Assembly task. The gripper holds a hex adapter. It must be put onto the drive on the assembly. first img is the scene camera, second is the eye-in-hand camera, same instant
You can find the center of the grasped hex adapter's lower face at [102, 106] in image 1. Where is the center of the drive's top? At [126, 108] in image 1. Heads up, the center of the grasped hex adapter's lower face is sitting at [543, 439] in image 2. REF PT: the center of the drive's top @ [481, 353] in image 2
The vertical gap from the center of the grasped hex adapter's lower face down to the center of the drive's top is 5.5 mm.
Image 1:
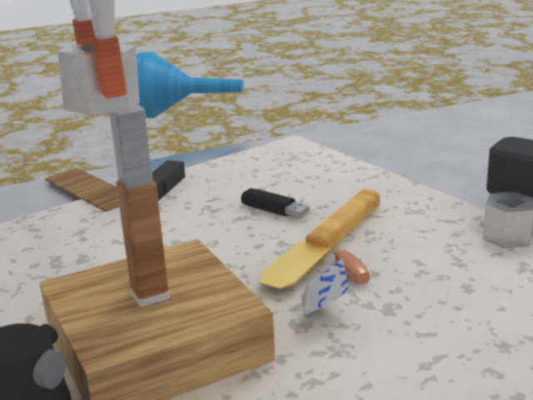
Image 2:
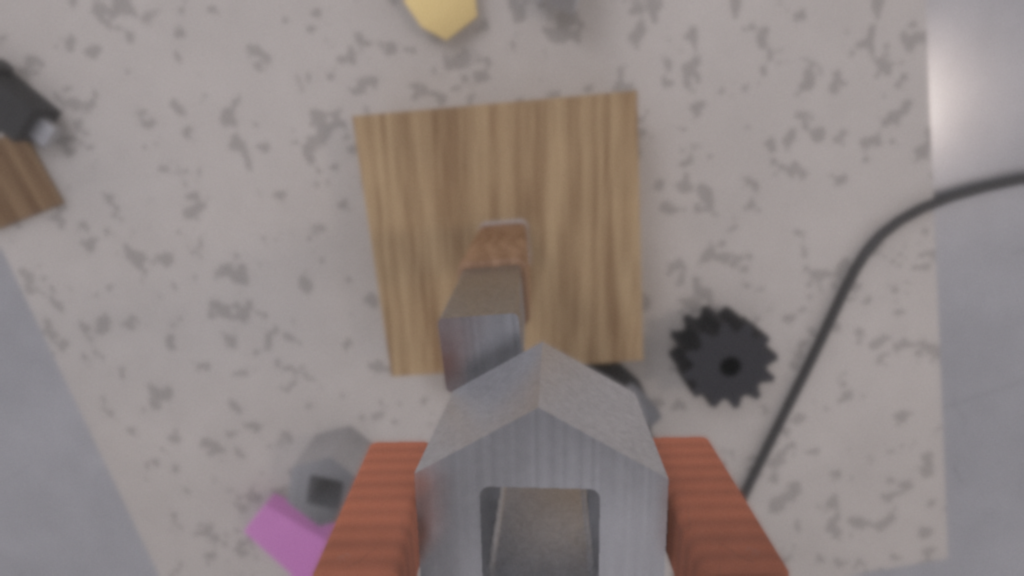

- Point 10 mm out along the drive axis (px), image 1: [123, 86]
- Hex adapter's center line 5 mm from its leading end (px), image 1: [101, 94]
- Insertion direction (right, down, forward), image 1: [0.05, 0.91, 0.41]
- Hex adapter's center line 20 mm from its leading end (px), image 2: [540, 519]
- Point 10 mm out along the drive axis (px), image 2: [475, 380]
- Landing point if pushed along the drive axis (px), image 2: [542, 421]
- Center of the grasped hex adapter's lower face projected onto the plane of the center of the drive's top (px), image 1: [104, 119]

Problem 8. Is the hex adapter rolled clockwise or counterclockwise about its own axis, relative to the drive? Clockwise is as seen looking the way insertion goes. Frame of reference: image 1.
Clockwise

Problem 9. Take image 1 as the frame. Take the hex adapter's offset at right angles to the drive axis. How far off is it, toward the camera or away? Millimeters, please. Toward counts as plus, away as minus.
+12 mm

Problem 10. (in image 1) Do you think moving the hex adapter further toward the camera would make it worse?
Yes

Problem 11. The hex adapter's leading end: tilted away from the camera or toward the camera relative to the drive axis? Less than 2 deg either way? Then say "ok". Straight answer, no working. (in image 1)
Toward

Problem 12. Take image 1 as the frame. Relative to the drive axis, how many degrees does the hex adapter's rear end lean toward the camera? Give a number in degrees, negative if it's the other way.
-3

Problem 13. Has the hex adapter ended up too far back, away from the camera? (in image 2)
Yes
